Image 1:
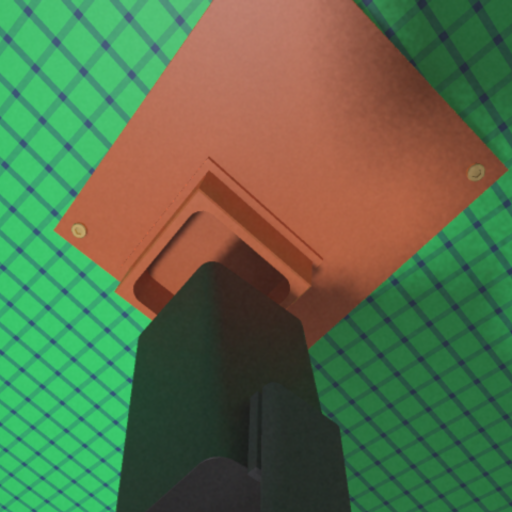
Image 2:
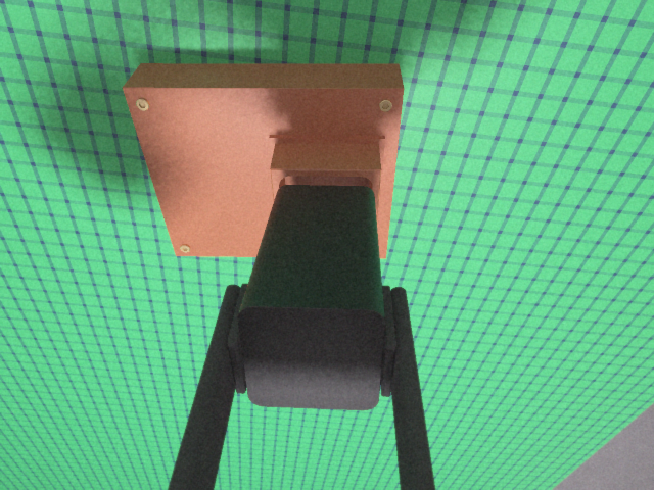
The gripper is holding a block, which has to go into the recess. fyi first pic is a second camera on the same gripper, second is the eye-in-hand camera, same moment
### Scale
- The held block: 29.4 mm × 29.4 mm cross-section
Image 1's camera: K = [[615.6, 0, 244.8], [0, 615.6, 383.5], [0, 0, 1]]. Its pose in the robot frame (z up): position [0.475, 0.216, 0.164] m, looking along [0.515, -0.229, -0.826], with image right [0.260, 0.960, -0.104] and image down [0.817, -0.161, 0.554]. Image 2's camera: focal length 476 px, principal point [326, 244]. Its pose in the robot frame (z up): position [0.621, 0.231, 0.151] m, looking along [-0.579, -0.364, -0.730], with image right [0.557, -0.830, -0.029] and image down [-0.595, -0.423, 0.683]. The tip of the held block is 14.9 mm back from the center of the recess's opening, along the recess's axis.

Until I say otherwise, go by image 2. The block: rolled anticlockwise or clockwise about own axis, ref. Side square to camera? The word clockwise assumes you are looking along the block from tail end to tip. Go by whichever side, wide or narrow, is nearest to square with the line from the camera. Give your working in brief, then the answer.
Across its tip, its midline runs from [278, 227] to [372, 229]
Square to the camera, that would run from [278, 223] to [372, 233]
So it's rolled about 5° anticlockwise
=> anticlockwise
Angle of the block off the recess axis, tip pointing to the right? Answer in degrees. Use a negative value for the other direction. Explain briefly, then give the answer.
Tip at [325, 228]
50 mm back along its center line: [314, 340]
If it were straight, that would be at [319, 368]
The difference has a component of 6.0 px to the left
At about 4.37 px/mm, that's 6.0 / 4.37 = 1.4 mm
Its tail end leans asin(1.4 / 50) = 2° that way, so its tip points to the right
=> 2
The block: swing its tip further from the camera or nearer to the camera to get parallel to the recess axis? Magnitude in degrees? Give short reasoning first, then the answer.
If it were straight, the block would be seen about 41° from end-on
It's seen about 30° from end-on
Its tail end leans 41 - 30 = 11° nearer to the camera, so its tip points further from the camera
=> nearer, 11 degrees
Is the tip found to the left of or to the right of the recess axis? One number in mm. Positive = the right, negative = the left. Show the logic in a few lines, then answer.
Tip at [325, 228], recess at [326, 213]
Gap along the axis ≈ 14.9 mm
Pushed straight in, it lands at [327, 198]
Its miss has a component of 0.3 px to the right
Scale that way ≈ 2.95 px/mm
Offset = 0.3 / 2.95 = 0.1 mm
=> 0.1
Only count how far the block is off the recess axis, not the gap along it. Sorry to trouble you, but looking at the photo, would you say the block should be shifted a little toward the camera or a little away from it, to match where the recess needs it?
away
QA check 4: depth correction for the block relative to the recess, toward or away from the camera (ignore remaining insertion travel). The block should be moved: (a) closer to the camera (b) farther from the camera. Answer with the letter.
b
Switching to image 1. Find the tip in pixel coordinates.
[220, 334]
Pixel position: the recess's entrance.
[210, 289]
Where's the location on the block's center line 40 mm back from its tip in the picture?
[225, 461]
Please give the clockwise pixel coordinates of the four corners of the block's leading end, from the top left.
[209, 255], [308, 325], [229, 400], [131, 343]
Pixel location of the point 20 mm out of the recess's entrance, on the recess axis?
[196, 327]
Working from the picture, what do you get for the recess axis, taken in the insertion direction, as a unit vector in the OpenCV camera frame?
[0.10, -0.55, 0.83]
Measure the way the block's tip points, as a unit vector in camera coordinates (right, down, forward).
[-0.06, -0.65, 0.76]
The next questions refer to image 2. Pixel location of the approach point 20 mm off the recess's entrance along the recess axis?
[324, 253]
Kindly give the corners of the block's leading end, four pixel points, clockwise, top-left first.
[276, 184], [375, 186], [370, 268], [281, 265]
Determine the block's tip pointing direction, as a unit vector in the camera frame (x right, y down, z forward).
[0.05, -0.53, 0.85]
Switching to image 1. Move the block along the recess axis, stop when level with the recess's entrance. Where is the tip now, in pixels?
[228, 305]
